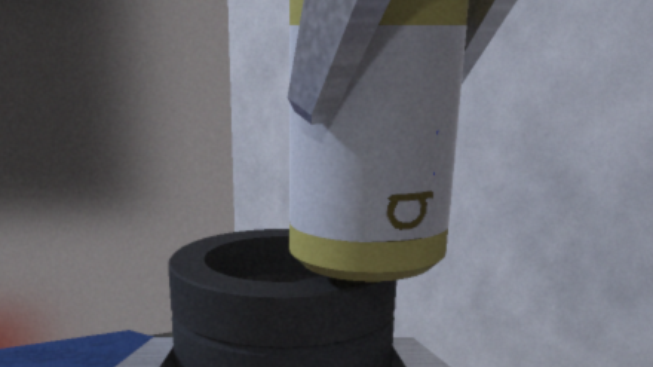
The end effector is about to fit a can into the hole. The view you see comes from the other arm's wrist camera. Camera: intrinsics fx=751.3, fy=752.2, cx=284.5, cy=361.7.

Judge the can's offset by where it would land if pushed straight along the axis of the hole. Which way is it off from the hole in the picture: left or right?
Right

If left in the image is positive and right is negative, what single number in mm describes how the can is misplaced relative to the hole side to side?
-14 mm

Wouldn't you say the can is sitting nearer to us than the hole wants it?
Yes

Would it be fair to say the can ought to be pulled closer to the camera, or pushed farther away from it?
pushed
